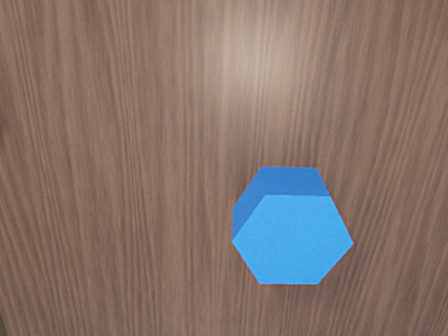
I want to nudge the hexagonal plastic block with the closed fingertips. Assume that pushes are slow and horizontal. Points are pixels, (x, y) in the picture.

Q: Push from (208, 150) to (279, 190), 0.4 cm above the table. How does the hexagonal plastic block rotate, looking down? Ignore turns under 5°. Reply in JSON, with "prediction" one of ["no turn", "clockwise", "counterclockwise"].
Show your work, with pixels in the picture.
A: In the picture, it goes mostly right.
The center of mass is at (288, 224). Projected to the push's height, it's at (285, 211).
The push's line passes above the center of mass.
Pushing right, above the center of mass, turns it clockwise.
Answer: {"prediction": "clockwise"}
